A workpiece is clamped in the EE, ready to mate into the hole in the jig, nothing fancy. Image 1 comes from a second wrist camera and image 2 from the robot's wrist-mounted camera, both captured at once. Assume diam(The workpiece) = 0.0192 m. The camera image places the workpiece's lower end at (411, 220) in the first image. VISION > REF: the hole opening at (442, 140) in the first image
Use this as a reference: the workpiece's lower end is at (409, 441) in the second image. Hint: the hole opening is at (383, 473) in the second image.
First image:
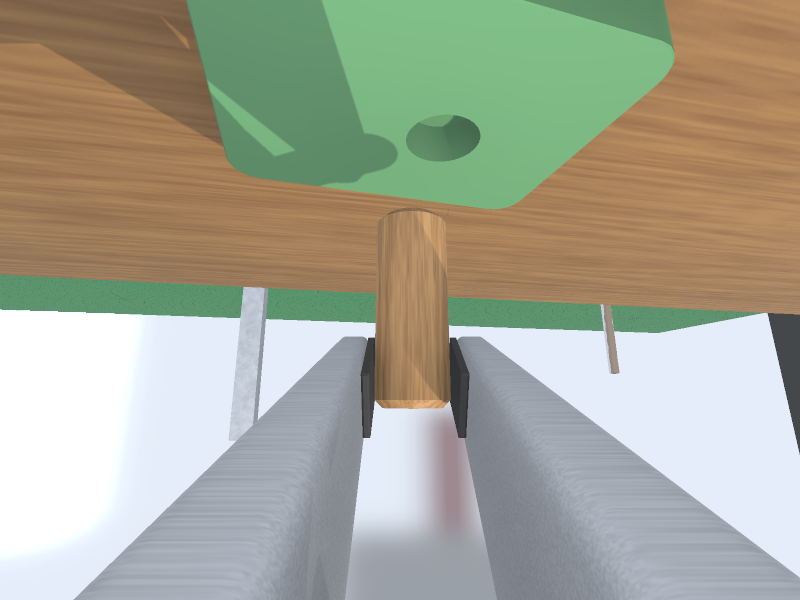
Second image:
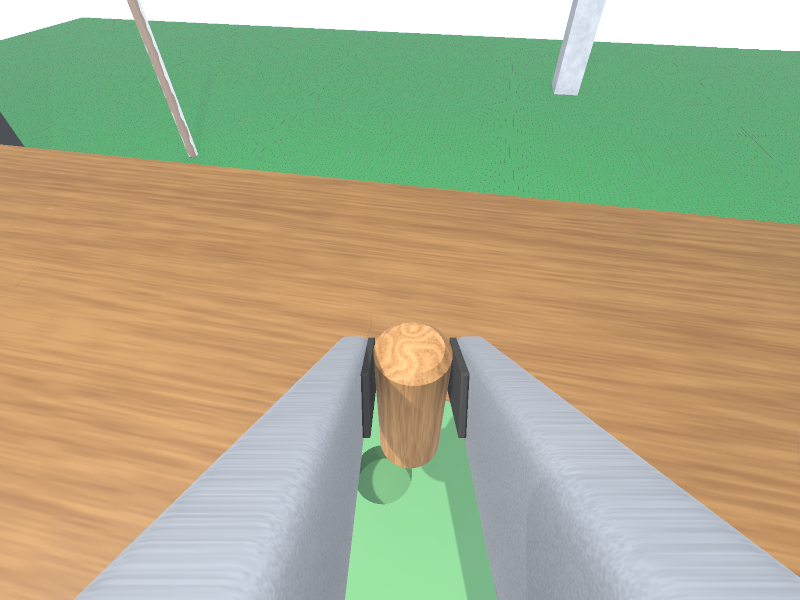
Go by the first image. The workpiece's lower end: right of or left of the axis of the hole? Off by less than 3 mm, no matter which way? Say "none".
left

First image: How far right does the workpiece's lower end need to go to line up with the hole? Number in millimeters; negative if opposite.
10
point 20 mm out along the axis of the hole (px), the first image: (444, 202)
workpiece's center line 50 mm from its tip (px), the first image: (412, 403)
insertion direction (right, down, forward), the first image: [0.00, -0.97, 0.24]
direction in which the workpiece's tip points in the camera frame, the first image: [0.00, -0.97, 0.24]
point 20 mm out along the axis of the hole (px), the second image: (381, 450)
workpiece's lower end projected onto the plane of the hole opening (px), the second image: (408, 471)
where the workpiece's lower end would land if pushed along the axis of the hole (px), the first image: (410, 141)
